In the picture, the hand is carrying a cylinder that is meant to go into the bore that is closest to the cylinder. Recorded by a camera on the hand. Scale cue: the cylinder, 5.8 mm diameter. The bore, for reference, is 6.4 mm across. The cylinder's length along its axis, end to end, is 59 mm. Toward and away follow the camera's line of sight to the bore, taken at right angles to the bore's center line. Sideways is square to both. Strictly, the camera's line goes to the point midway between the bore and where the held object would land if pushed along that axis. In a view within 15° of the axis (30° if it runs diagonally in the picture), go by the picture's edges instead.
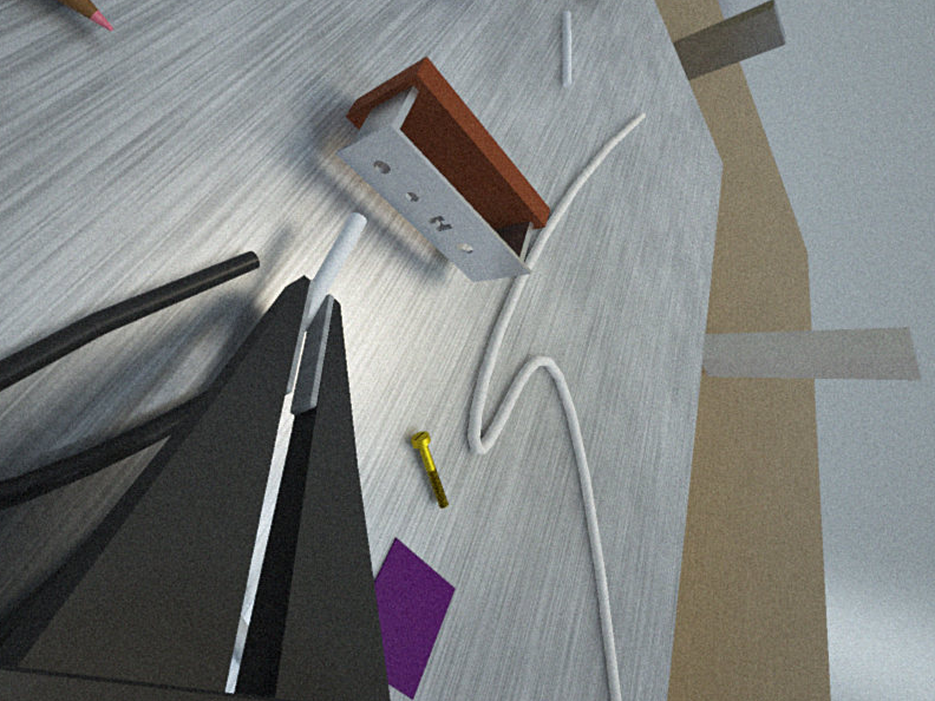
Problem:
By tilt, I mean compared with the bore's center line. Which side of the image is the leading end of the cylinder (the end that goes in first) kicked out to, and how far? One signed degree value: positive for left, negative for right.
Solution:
-2°
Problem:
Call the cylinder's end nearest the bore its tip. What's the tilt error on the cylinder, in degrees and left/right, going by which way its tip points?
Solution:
2° right
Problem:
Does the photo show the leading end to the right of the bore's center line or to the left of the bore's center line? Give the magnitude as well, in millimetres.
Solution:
right, 1 mm
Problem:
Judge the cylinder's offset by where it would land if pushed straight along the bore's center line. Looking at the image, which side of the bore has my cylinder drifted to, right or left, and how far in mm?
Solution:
Right, 1 mm
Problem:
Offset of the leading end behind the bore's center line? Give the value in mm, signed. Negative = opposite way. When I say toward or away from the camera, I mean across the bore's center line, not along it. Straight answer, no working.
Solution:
0
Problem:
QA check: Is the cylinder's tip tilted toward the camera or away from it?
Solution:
The tip is tilted 4° toward the camera.
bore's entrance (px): x=382, y=167
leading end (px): x=359, y=217
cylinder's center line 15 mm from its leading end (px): x=337, y=254
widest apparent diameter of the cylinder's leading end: 18 px
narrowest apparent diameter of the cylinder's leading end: 8 px
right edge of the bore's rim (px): x=390, y=171
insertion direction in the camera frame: [0.32, -0.80, 0.51]
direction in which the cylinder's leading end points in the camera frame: [0.38, -0.81, 0.45]
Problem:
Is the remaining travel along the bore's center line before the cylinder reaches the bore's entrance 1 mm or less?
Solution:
no
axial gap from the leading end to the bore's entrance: 22 mm
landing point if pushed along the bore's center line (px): x=383, y=169
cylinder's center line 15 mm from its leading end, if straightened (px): x=340, y=254
